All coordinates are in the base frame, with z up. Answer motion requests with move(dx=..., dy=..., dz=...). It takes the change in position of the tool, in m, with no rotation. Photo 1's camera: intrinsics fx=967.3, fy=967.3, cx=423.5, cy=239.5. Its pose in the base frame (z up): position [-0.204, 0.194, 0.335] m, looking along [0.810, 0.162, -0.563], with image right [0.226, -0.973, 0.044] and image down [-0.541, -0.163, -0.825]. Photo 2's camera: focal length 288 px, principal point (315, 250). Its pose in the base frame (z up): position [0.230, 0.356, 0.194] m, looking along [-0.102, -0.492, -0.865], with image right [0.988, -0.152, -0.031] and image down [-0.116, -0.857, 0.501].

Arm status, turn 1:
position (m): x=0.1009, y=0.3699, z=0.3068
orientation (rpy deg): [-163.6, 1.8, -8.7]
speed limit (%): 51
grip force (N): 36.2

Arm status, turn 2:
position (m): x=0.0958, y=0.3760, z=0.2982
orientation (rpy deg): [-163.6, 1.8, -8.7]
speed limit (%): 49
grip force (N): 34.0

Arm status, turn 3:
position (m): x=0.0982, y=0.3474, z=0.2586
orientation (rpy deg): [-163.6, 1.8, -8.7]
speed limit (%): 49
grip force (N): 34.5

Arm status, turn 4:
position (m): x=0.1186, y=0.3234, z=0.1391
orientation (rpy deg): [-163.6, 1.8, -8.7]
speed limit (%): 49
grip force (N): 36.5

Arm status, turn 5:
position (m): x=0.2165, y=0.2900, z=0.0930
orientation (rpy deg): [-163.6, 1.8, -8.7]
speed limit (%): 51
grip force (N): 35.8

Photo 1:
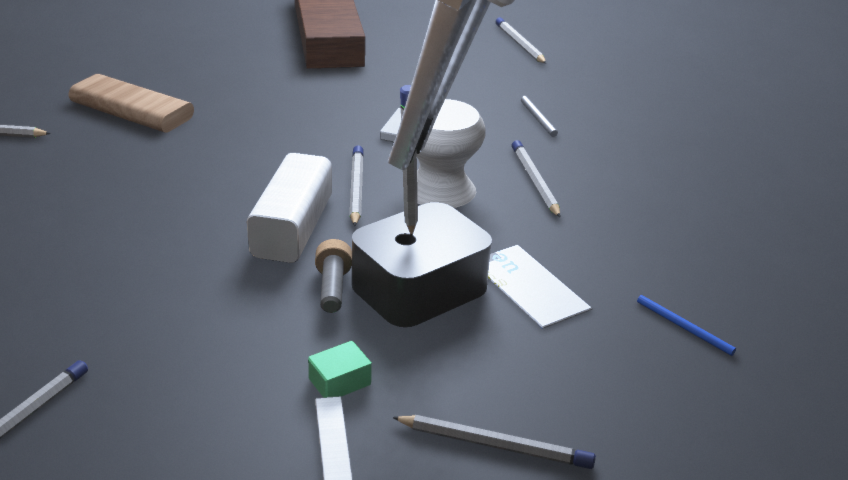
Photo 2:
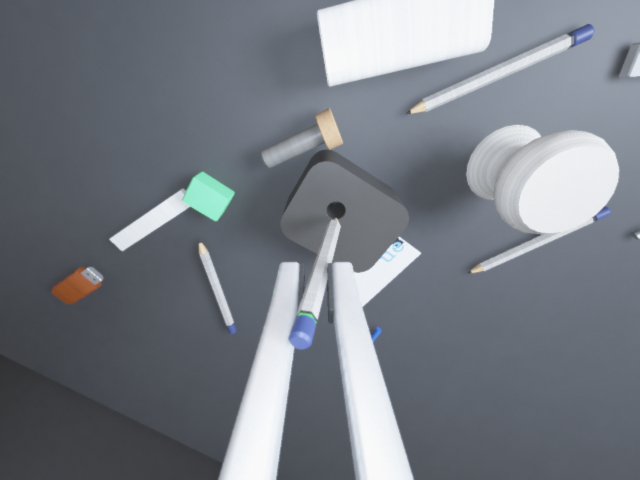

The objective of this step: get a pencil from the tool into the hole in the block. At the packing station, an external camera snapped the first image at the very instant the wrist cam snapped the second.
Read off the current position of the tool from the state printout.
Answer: x=0.2165, y=0.2900, z=0.0930

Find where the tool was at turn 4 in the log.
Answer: x=0.1186, y=0.3234, z=0.1391
